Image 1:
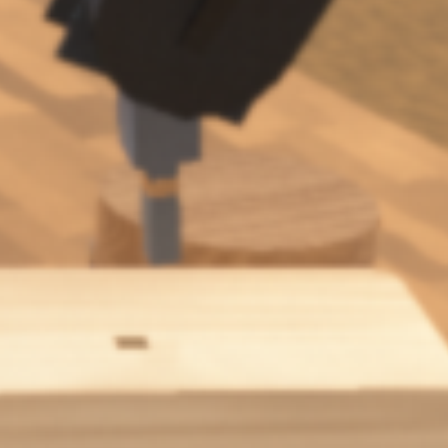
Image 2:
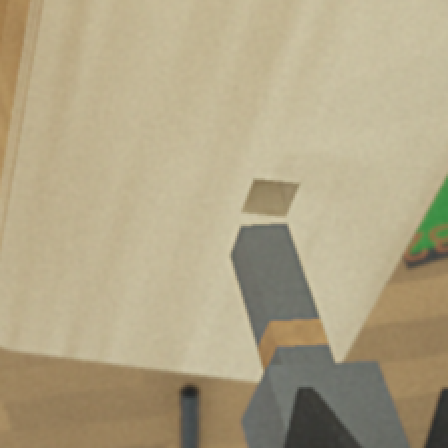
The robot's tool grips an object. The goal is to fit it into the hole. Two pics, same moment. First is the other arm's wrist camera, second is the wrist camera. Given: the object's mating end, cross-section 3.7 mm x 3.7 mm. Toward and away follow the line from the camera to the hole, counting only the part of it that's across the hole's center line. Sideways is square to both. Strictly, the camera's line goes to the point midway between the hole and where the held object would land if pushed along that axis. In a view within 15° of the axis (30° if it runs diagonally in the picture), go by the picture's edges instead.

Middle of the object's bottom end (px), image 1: (162, 257)
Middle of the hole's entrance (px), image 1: (132, 343)
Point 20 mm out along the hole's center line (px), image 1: (145, 184)
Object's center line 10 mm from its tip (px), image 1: (160, 184)
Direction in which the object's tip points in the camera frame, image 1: [-0.03, 0.83, 0.56]
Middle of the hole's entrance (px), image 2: (269, 198)
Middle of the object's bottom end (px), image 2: (257, 238)
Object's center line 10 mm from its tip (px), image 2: (289, 339)
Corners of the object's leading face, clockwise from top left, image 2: (239, 224), (287, 221), (275, 251), (229, 253)
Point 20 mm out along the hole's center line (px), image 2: (302, 365)
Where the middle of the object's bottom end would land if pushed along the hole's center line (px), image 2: (244, 164)
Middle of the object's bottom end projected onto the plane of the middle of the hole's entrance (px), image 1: (155, 332)
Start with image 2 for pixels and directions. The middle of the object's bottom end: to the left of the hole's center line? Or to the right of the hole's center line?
Left
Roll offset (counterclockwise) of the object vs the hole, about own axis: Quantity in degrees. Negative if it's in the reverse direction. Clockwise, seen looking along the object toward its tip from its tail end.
+5
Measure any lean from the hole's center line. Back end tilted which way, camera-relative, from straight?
Away from the camera.
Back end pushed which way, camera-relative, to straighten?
Toward the camera.
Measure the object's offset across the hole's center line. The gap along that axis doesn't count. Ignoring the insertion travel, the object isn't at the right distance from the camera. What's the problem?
It's too close to the camera.
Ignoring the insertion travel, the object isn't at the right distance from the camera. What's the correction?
Move it farther from the camera.
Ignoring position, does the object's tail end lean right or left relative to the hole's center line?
Right
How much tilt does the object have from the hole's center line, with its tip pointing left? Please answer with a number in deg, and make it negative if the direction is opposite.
+6
